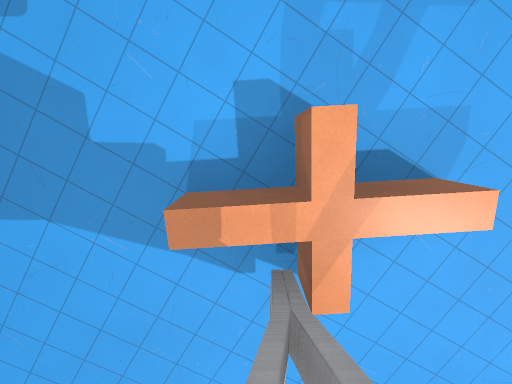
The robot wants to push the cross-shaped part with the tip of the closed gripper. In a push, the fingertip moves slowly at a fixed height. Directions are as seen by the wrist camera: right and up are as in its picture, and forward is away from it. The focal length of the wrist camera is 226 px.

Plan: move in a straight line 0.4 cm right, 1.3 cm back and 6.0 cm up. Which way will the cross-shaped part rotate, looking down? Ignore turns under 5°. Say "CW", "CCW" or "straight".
CW

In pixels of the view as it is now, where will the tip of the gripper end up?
[292, 156]

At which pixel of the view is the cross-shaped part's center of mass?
[320, 209]

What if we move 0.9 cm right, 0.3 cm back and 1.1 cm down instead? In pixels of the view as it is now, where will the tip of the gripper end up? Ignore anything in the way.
[301, 315]

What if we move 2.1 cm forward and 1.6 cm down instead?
[276, 300]
